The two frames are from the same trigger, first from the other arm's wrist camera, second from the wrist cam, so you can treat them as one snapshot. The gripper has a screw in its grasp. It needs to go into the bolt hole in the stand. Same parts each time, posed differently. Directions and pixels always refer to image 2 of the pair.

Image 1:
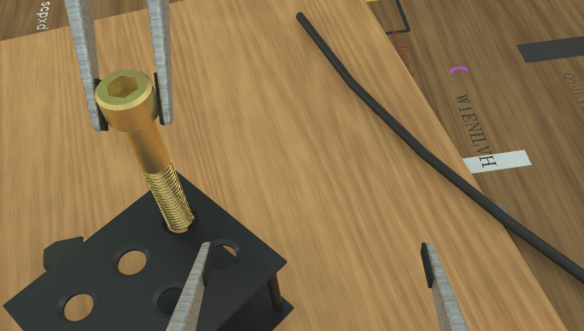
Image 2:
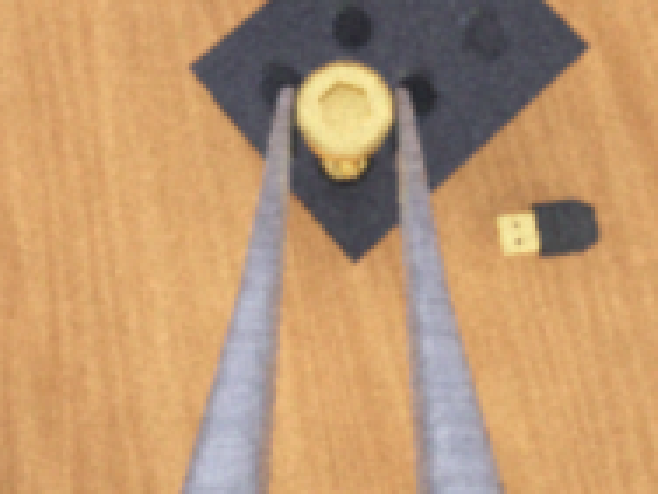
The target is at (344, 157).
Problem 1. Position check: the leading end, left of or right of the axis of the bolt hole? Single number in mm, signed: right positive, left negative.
0
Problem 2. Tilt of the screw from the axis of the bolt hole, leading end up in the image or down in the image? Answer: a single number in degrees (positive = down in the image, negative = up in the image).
0

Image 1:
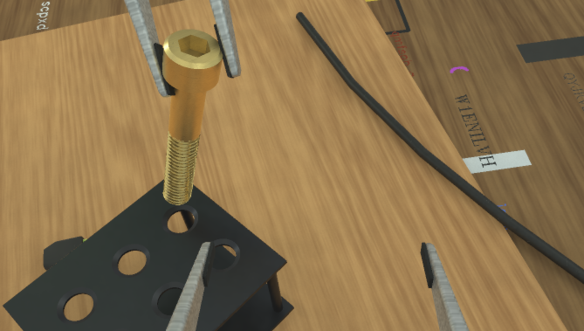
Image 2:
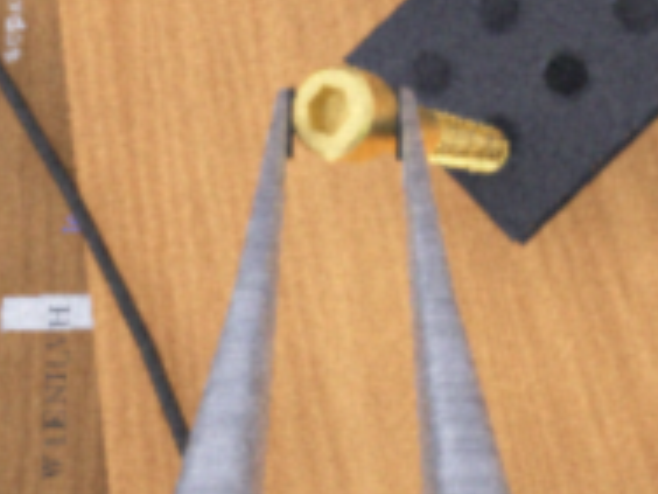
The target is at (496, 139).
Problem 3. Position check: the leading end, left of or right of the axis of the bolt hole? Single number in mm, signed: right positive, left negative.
-2
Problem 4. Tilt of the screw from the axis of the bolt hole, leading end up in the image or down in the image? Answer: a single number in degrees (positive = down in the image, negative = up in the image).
0

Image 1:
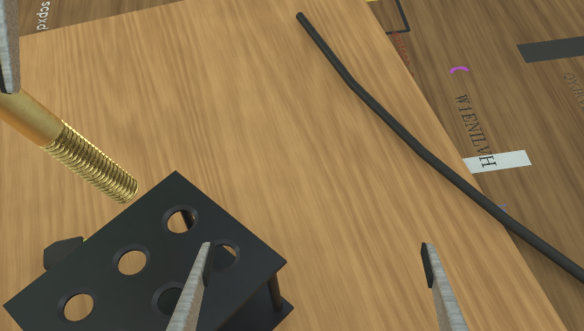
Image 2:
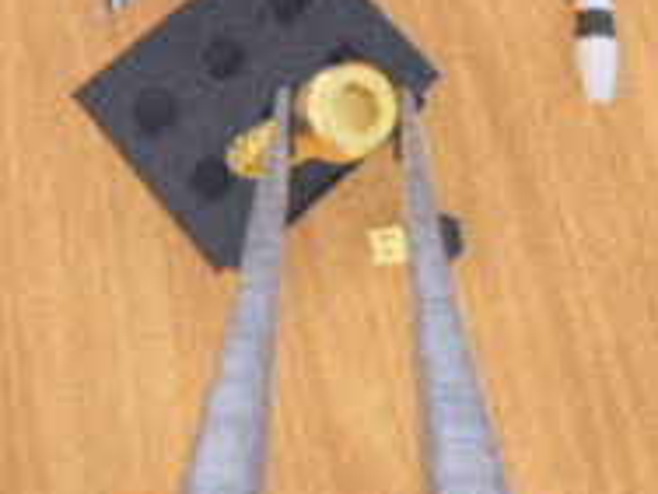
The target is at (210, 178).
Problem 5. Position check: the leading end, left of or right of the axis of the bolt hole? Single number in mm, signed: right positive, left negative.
14
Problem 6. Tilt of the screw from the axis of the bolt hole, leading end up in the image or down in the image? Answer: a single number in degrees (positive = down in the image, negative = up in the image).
0
